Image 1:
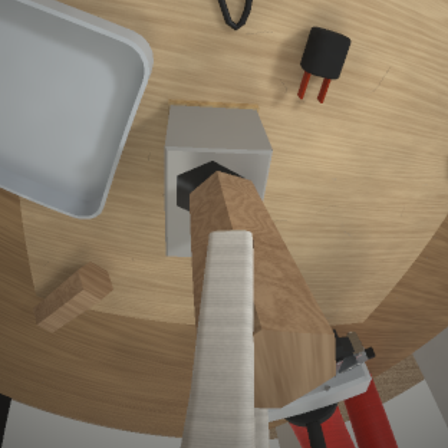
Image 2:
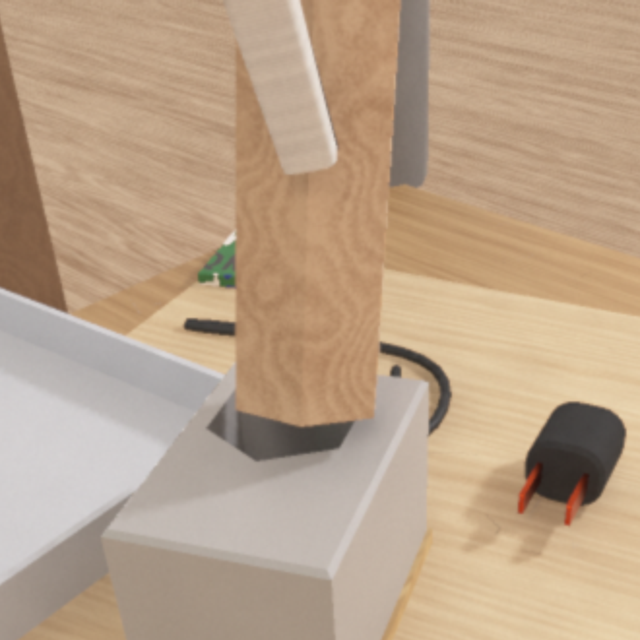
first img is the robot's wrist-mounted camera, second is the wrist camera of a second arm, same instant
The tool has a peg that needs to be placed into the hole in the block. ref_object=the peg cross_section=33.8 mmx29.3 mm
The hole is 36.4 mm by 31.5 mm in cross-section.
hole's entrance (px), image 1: (209, 192)
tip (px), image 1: (224, 203)
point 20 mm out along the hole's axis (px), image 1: (212, 220)
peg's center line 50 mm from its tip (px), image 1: (240, 263)
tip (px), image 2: (308, 402)
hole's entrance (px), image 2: (285, 416)
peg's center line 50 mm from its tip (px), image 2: (316, 156)
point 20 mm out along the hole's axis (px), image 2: (278, 336)
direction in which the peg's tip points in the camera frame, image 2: [-0.04, 0.89, 0.45]
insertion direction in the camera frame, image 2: [0.05, 0.75, 0.67]
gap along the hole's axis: 6 mm
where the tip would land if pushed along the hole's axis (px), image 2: (309, 425)
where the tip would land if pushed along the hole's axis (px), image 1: (223, 195)
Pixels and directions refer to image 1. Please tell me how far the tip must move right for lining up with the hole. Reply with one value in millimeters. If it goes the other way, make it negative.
-6
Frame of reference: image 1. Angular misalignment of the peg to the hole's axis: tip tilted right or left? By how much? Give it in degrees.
left, 2.5°
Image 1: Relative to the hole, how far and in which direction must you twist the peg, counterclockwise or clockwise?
Twist it 14.8° clockwise.
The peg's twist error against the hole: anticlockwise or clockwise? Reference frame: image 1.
The twist error is anticlockwise.
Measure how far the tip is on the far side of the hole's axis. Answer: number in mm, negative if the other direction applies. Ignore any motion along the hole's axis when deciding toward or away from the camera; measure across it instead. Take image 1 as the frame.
3
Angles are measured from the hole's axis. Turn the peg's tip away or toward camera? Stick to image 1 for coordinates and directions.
toward
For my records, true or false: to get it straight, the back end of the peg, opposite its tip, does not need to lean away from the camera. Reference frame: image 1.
False
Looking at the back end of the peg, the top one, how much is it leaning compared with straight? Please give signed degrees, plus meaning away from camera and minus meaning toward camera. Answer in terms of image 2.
+14.7°
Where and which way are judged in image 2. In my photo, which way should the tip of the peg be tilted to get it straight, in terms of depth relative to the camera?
Away from the camera
